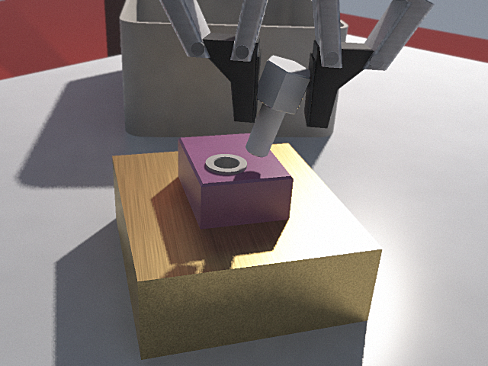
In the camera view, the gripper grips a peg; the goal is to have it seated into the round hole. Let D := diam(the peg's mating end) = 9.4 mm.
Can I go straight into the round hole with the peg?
Not yet. Swing the peg's back end 17 degrees to the left, pivoting on its tip. Shift the peg 11.4 mm to the left. Then slide it straight in.
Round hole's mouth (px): (226, 162)
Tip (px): (256, 152)
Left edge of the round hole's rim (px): (213, 161)
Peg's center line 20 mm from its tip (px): (274, 106)
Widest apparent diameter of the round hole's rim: 25 px
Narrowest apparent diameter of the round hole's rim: 11 px
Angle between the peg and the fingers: 18 degrees
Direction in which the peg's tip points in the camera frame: [-0.34, 0.83, 0.45]
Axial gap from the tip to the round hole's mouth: 5.2 mm
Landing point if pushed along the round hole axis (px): (255, 163)
